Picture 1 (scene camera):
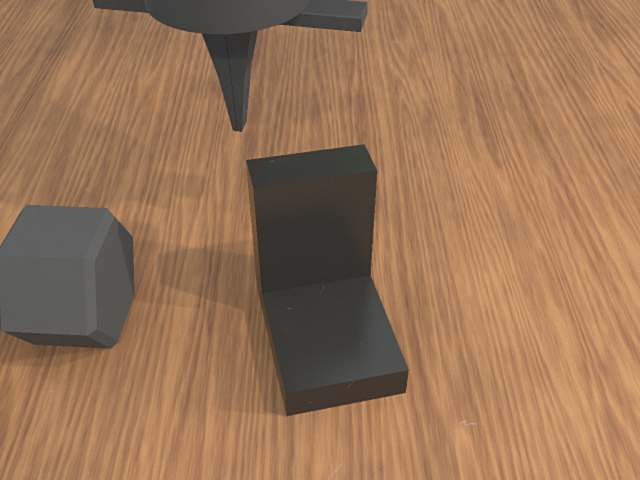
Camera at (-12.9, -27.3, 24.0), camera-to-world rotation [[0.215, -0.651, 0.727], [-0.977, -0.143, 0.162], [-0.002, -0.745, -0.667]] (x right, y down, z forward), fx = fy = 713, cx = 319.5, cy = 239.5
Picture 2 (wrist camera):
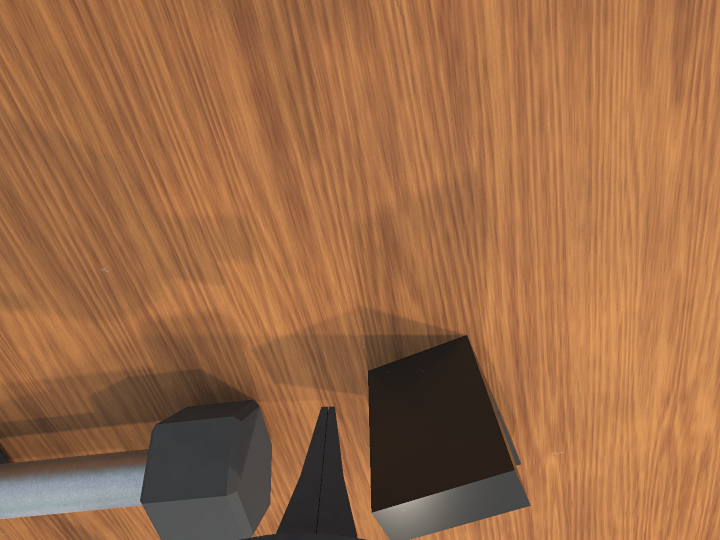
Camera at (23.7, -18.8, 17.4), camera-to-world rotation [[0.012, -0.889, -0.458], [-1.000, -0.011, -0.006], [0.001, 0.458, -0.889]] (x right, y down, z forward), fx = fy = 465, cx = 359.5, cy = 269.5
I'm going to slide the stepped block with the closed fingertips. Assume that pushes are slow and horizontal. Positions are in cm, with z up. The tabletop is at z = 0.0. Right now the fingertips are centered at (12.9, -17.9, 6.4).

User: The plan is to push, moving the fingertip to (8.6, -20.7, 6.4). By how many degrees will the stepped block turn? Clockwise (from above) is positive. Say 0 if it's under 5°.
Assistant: -17

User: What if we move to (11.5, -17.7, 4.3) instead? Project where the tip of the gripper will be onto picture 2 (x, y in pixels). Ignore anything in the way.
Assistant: (326, 400)

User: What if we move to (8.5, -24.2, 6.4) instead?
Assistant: (503, 506)

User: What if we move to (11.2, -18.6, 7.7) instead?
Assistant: (347, 486)

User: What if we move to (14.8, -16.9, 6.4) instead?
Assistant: (292, 364)
